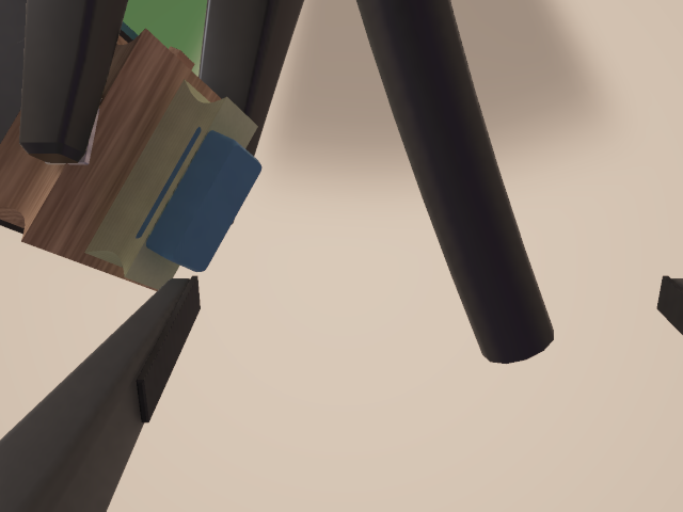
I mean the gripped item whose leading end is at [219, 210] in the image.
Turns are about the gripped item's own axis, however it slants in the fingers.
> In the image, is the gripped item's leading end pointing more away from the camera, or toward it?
Toward

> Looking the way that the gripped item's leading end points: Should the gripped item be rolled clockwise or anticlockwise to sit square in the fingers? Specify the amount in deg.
4° clockwise
